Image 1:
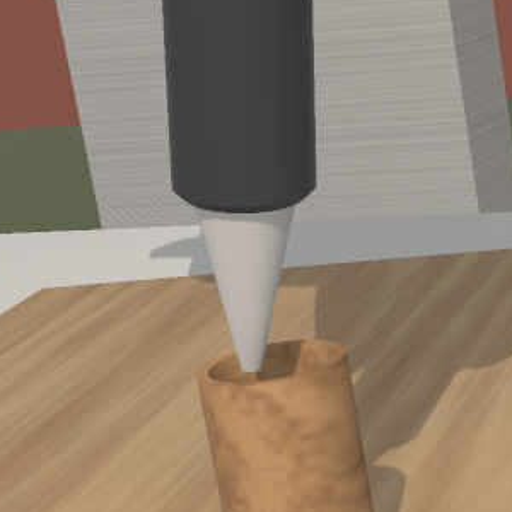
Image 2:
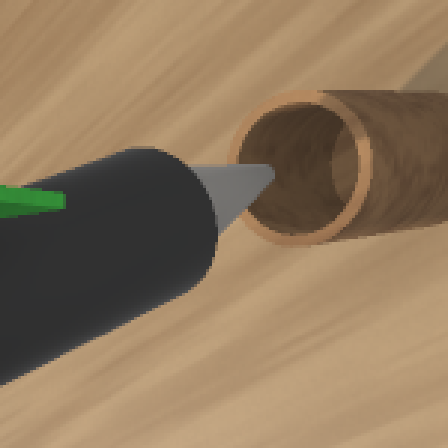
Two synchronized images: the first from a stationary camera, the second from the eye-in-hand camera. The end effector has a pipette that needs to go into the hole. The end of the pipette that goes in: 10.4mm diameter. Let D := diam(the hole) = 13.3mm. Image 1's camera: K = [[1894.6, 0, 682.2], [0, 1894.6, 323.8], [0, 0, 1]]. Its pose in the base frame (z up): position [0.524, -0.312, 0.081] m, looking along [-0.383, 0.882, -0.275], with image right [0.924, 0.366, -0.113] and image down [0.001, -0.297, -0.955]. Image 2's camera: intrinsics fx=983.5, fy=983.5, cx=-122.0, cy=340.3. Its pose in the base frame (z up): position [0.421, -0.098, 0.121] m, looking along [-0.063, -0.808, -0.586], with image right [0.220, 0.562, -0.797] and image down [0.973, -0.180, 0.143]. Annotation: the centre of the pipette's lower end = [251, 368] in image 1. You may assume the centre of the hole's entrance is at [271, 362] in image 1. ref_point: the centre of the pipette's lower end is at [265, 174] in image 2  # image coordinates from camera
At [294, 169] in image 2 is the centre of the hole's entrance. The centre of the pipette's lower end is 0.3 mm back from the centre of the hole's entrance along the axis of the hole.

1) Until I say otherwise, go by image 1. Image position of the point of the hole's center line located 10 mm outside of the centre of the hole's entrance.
[255, 271]
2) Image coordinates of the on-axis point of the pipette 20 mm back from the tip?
[244, 185]
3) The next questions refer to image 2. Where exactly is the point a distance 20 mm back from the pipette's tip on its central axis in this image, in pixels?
[148, 224]
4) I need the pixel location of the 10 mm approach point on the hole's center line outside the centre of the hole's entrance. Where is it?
[237, 173]
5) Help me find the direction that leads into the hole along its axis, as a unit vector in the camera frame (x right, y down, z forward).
[0.80, -0.14, 0.59]
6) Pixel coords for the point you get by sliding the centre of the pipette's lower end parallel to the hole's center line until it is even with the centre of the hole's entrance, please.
[267, 174]
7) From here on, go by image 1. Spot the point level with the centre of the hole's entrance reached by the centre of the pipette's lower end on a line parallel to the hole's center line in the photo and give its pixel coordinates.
[251, 371]
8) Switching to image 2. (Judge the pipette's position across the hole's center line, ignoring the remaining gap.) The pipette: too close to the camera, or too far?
Too far
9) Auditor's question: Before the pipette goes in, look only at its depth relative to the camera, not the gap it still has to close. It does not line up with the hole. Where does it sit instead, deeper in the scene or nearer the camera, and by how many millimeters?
Deeper in the scene, 3.0 mm
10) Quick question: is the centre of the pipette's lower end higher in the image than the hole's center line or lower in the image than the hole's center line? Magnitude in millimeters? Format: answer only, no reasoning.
0.3 mm lower
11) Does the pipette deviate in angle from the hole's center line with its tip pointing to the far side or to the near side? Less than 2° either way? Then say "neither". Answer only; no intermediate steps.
neither
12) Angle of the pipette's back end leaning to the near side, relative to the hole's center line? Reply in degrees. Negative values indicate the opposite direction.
1
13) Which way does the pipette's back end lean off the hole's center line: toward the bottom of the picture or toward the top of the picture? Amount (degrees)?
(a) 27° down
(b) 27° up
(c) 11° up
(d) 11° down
d
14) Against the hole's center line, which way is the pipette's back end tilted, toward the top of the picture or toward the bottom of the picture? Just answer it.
down
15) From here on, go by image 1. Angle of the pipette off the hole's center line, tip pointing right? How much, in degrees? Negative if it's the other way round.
-8
